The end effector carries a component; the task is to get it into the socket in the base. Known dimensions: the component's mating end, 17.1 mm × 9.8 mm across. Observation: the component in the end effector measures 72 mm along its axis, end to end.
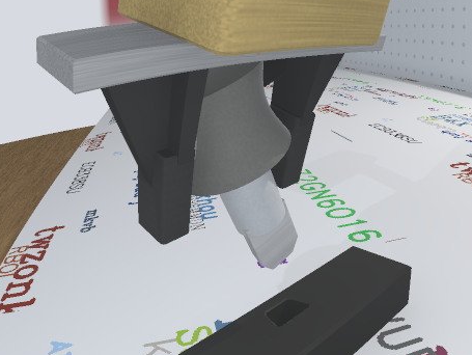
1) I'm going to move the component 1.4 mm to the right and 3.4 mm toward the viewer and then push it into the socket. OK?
Not yet. Swing the component's back end 14.0 degrees to the right and 16.1 degrees away from the viewer, pivoting on its tip. Twist it 6.0 degrees anticlockwise, as seen from its back end. Then make that move, and push it straight in.
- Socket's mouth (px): [286, 310]
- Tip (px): [278, 257]
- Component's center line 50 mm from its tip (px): [227, 142]
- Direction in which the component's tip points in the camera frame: [0.23, 0.72, 0.65]
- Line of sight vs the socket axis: 53.2 degrees
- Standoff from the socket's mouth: 21.4 mm
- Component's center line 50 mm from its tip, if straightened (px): [268, 118]
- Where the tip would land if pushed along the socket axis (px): [282, 305]
